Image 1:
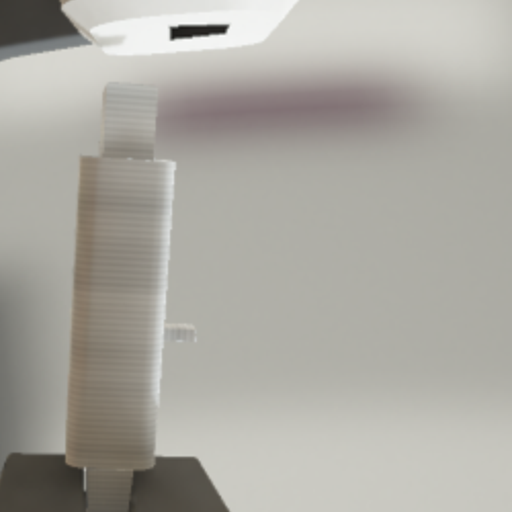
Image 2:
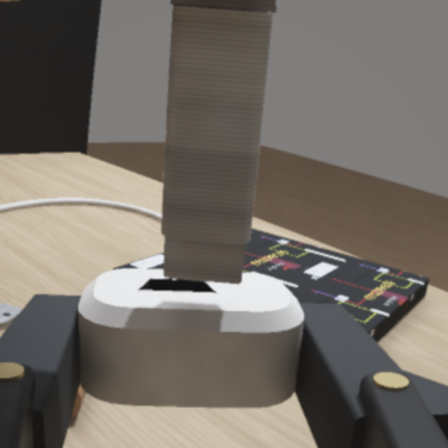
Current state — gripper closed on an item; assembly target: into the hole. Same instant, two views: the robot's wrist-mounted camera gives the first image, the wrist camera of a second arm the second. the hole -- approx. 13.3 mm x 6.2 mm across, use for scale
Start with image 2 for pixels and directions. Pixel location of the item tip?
(203, 273)

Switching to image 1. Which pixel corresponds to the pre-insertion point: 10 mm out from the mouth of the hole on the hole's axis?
(207, 126)

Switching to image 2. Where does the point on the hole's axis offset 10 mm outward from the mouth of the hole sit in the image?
(179, 228)

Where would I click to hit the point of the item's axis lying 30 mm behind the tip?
(217, 82)

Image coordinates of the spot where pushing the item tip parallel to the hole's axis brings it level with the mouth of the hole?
(201, 302)

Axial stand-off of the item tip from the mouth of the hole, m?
0.005 m

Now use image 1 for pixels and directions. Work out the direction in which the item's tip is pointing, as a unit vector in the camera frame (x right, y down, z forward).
[0.06, -0.96, -0.26]

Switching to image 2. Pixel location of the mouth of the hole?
(177, 285)

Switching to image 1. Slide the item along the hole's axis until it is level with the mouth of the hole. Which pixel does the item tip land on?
(125, 41)

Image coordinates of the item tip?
(129, 86)

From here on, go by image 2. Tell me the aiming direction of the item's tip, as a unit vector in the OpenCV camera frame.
[-0.07, 0.89, 0.45]

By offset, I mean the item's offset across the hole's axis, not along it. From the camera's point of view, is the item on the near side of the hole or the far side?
The near side.

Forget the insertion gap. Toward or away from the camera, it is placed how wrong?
Too much toward the camera

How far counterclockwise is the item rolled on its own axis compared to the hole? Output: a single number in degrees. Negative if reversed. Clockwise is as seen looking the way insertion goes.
-6

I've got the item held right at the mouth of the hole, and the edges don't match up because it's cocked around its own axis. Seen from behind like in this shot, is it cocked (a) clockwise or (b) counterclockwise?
a

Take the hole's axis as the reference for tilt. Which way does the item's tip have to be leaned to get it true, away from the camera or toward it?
Toward

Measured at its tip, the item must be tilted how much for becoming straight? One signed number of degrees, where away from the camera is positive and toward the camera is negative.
-9°

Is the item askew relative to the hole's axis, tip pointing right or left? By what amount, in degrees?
left, 1°

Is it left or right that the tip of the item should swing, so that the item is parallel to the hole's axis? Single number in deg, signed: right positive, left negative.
1

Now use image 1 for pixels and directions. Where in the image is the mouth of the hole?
(198, 31)

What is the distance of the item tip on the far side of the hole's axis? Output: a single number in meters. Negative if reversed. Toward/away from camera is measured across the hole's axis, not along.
0.004
